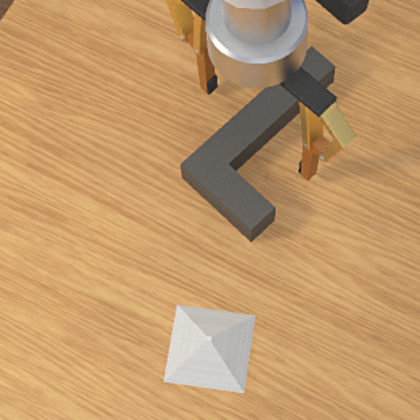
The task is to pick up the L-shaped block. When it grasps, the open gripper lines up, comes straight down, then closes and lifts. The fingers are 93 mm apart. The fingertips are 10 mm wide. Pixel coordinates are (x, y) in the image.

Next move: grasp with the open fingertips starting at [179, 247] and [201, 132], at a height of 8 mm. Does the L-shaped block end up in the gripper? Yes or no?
No
